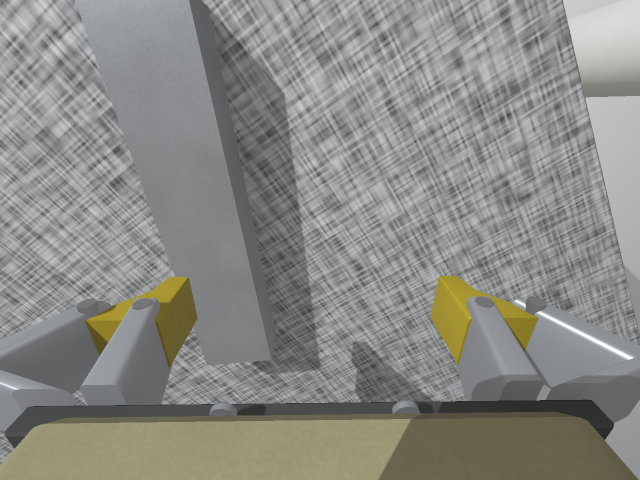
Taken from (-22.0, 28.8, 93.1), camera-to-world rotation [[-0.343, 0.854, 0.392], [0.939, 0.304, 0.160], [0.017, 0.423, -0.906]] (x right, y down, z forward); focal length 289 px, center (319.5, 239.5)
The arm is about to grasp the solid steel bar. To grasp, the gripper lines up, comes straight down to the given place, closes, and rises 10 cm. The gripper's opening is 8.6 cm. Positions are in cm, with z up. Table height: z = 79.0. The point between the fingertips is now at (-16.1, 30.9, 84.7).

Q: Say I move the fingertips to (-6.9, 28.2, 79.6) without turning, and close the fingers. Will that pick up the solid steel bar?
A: No

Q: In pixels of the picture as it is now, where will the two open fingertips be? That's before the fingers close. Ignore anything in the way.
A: (155, 352) and (294, 351)

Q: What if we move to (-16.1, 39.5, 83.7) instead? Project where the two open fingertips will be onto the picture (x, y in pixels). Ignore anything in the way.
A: (402, 338) and (597, 336)

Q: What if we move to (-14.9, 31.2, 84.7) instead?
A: (195, 325) and (424, 323)

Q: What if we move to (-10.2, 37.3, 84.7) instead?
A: (309, 433) and (490, 430)

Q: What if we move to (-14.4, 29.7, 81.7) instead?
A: (184, 281) and (369, 280)
